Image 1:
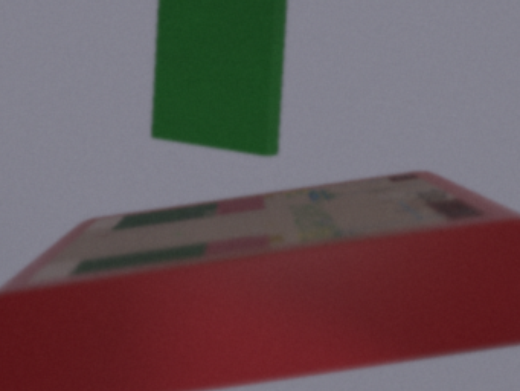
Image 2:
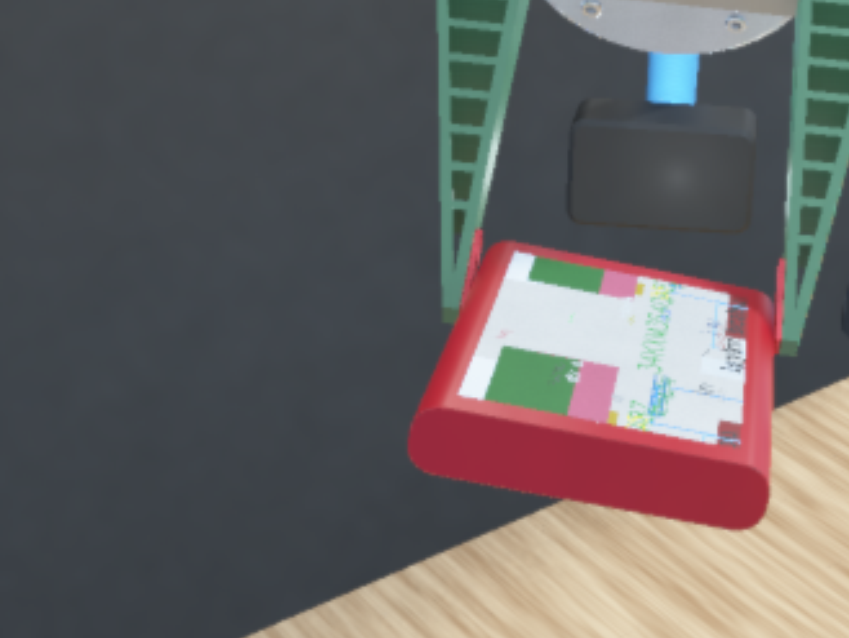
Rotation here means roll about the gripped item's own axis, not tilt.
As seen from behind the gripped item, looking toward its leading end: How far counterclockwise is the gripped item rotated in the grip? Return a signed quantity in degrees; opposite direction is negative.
6

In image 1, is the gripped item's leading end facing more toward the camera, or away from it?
away

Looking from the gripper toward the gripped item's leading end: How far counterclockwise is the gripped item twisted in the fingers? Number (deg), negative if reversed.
6

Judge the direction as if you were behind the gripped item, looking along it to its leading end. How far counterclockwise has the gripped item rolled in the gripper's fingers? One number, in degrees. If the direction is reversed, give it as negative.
6
